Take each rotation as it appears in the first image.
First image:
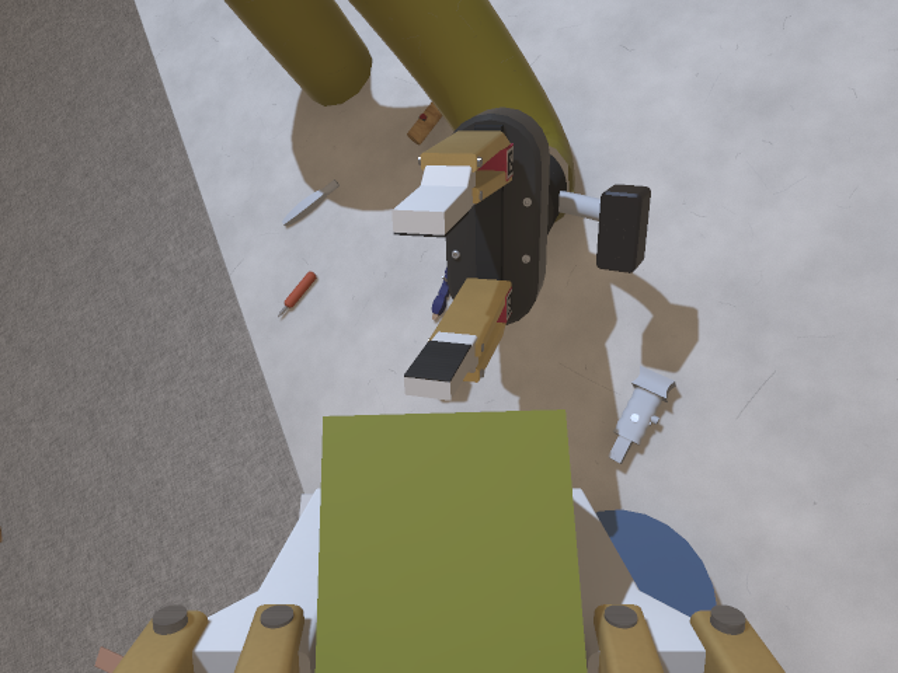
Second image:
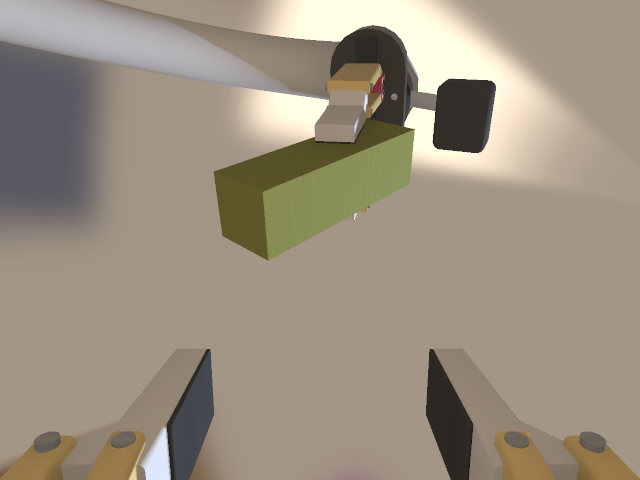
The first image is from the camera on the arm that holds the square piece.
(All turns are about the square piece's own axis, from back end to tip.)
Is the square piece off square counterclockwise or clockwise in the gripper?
Counterclockwise
